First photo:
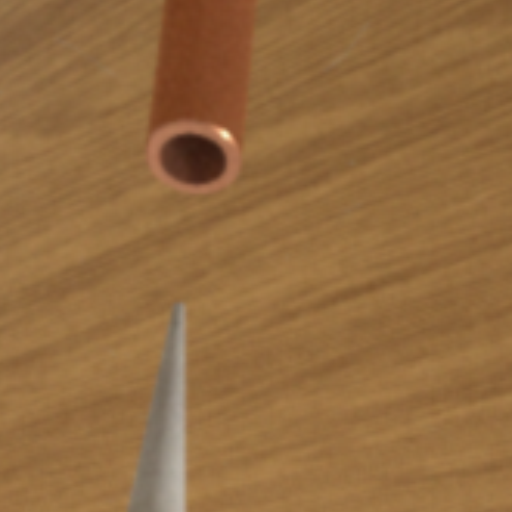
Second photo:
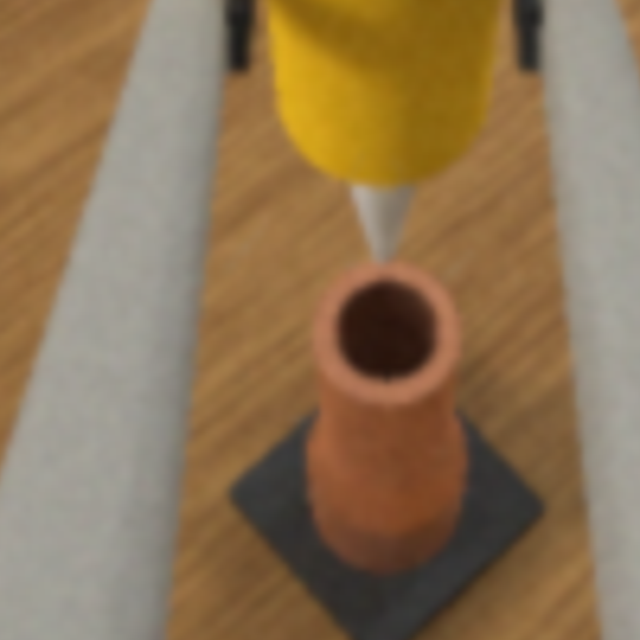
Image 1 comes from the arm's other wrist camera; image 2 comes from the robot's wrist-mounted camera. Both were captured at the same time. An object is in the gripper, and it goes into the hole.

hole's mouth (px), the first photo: (193, 159)
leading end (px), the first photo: (179, 306)
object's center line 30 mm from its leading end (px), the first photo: (163, 449)
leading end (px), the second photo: (383, 255)
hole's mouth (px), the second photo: (387, 330)
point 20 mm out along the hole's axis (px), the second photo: (387, 284)
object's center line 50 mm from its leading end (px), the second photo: (383, 91)
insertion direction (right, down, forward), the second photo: [0.00, 0.44, 0.90]
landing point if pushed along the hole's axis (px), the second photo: (383, 337)
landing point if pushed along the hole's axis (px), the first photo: (195, 156)
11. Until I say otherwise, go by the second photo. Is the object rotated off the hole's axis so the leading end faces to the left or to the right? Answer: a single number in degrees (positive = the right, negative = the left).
0.0
